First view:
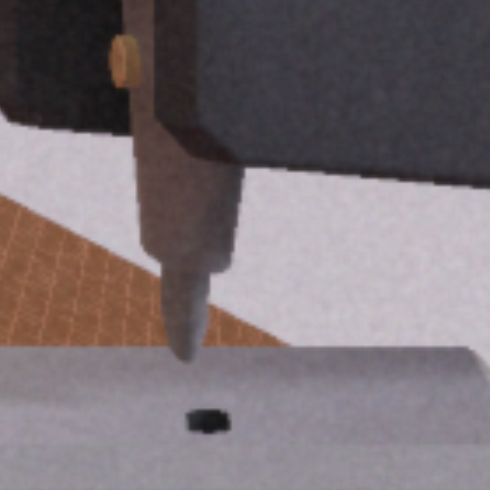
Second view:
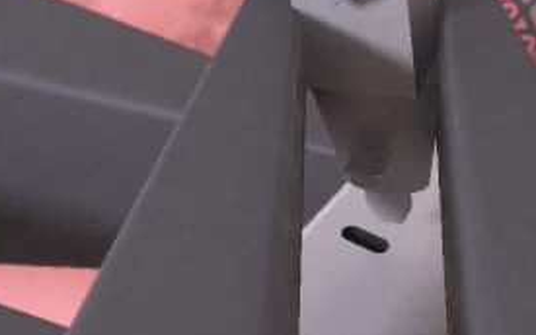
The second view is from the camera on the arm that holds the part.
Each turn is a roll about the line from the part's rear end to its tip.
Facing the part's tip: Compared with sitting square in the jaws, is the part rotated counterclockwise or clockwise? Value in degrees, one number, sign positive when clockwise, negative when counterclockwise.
-18
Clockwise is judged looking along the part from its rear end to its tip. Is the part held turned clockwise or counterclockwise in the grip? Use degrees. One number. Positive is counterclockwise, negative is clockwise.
-18
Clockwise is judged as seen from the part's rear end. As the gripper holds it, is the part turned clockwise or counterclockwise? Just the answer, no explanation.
clockwise
